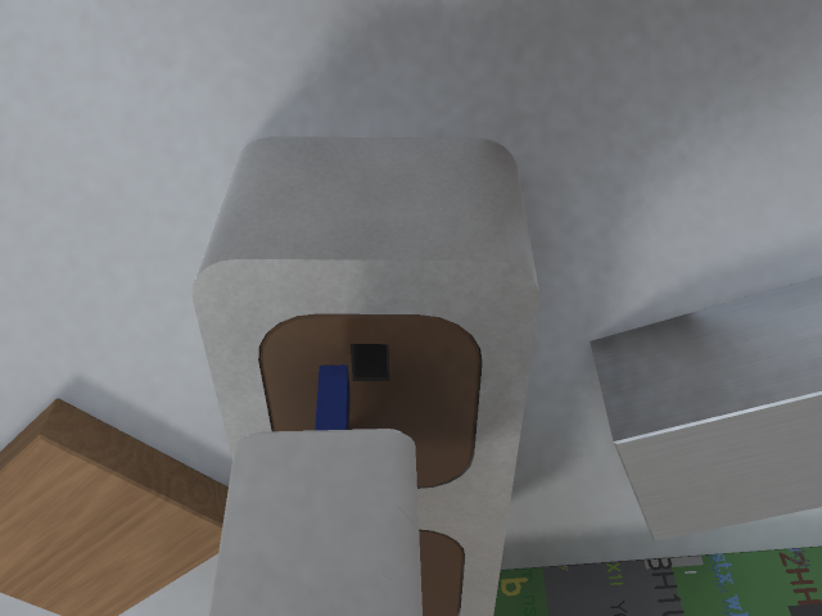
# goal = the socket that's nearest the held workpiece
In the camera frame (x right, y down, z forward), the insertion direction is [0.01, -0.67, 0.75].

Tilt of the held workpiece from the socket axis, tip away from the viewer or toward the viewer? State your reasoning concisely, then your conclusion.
If it were straight, the held workpiece would be seen about 50° from end-on
It's seen about 54° from end-on
Its tail end leans 54 - 50 = 4° away from the viewer, so its tip points toward the viewer
Final answer: toward
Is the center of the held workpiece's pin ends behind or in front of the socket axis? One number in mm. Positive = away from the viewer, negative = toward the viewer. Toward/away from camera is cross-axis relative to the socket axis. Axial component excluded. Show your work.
Tip at [340, 422], socket at [372, 411]
Gap along the axis ≈ 3.9 mm
Pushed straight in, it lands at [342, 403]
Its miss has a component of 5.6 px toward the viewer
Scale that way ≈ 4.14 px/mm
Offset = 5.6 / 4.14 = 1.4 mm
Final answer: -1.4
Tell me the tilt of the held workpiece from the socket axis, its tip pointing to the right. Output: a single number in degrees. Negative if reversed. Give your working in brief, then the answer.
Tip at [340, 422]
20 mm back along its center line: [335, 542]
If it were straight, that would be at [328, 537]
The difference has a component of 7.4 px to the right
At about 7.4 px/mm, that's 7.4 / 7.4 = 1.0 mm
Its tail end leans asin(1.0 / 20) = 3° that way, so its tip points to the left
Final answer: -3
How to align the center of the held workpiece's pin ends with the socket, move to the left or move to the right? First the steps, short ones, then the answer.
Tip at [340, 422], socket at [372, 411]
Gap along the axis ≈ 3.9 mm
Pushed straight in, it lands at [342, 403]
Its miss has a component of 31.2 px to the left
Scale that way ≈ 6.31 px/mm
Offset = 31.2 / 6.31 = 4.9 mm
Final answer: right
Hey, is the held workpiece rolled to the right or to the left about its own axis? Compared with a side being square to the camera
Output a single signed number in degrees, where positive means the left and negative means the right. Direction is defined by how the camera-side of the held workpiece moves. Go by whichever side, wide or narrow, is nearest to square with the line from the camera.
5
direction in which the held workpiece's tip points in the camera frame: [-0.03, -0.71, 0.70]
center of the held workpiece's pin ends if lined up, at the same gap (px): [371, 430]
